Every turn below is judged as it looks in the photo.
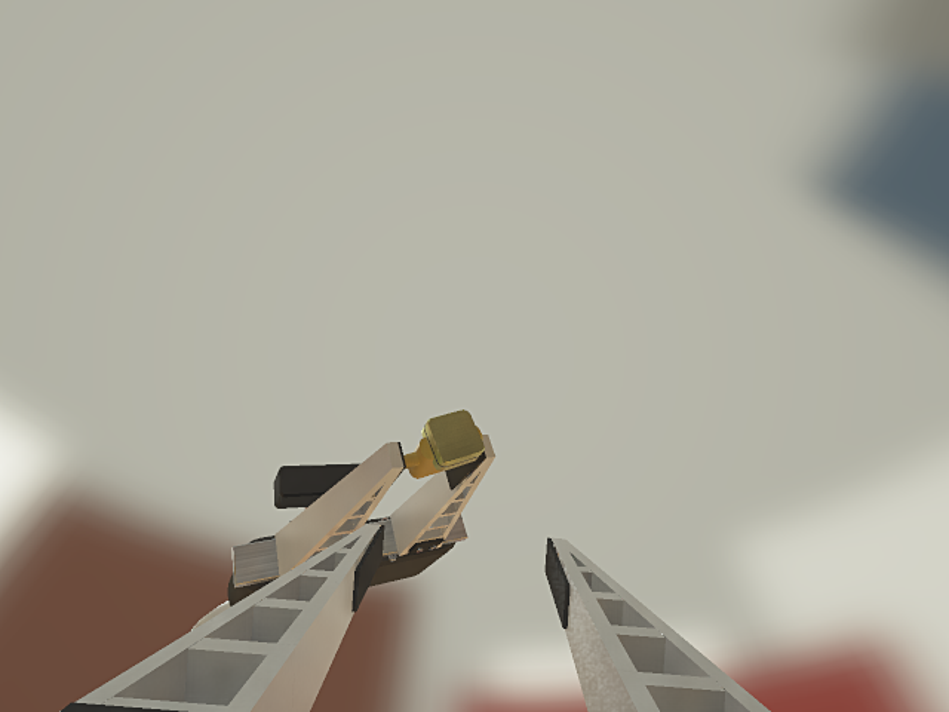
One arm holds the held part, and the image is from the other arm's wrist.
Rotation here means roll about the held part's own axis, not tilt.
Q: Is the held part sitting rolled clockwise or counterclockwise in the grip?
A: counterclockwise
